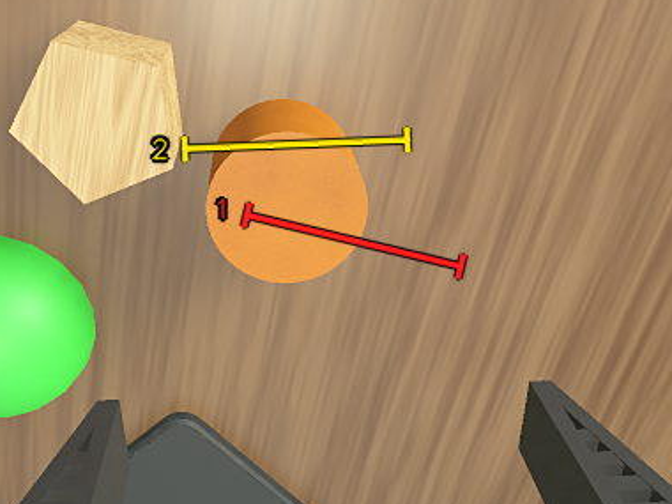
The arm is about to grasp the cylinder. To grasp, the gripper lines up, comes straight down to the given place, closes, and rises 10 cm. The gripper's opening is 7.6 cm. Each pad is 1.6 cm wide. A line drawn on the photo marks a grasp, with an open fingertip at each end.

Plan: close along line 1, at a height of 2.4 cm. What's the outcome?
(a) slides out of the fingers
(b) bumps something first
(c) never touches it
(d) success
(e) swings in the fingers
b
